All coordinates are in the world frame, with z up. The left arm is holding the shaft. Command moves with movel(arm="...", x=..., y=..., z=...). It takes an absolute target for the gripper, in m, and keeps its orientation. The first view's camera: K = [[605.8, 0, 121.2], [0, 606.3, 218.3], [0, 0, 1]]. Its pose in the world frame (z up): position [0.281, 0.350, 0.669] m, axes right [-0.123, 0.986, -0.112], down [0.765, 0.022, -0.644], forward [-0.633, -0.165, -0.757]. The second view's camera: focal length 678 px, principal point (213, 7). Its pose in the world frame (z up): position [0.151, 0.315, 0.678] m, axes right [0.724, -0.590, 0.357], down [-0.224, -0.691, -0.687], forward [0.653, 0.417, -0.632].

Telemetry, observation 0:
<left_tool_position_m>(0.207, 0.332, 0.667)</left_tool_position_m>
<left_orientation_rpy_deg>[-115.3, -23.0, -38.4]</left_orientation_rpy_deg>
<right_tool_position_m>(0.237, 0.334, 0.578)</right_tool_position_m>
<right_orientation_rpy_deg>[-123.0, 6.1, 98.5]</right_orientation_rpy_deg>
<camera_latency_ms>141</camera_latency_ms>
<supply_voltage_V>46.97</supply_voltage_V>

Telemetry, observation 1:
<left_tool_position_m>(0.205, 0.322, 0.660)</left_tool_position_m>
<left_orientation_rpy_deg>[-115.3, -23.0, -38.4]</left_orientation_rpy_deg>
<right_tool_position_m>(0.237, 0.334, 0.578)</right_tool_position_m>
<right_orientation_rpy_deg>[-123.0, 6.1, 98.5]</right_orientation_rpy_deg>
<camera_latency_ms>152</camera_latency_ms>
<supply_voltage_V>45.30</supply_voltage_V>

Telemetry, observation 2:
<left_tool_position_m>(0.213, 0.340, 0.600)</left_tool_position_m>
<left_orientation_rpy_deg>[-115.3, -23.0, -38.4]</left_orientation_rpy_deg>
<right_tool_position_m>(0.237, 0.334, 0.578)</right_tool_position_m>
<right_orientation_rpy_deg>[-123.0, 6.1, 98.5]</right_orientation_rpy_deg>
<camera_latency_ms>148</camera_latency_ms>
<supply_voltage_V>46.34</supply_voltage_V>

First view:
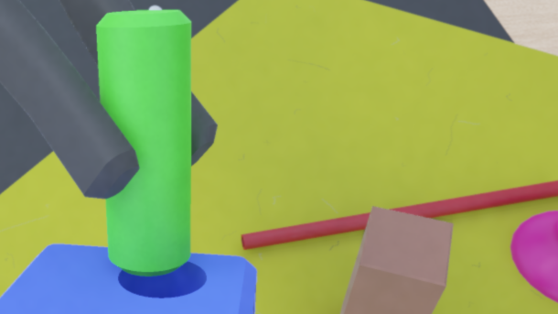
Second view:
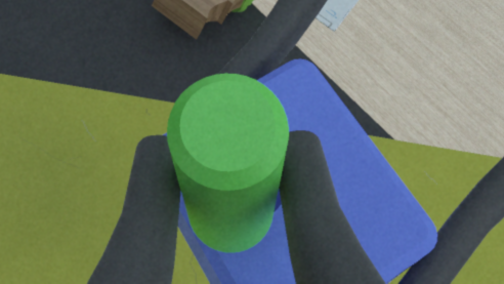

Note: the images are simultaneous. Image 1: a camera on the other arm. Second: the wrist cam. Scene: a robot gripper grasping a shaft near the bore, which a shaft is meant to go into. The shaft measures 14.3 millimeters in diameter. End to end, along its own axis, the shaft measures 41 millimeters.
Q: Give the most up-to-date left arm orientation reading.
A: [-115.3, -23.0, -38.4]
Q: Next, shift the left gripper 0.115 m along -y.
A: movel(arm="left", x=0.213, y=0.225, z=0.600)
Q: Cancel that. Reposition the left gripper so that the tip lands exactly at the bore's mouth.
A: movel(arm="left", x=0.218, y=0.343, z=0.602)
